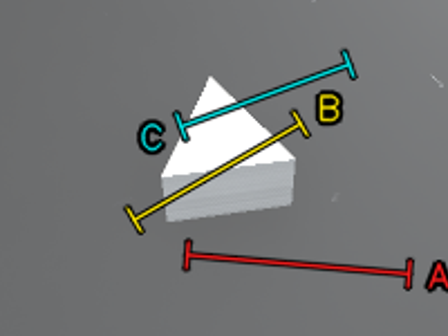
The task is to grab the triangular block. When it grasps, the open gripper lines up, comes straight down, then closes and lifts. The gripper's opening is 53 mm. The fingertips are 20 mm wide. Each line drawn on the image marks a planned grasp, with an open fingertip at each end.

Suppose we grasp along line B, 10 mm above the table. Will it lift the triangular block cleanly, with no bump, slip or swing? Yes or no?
Yes
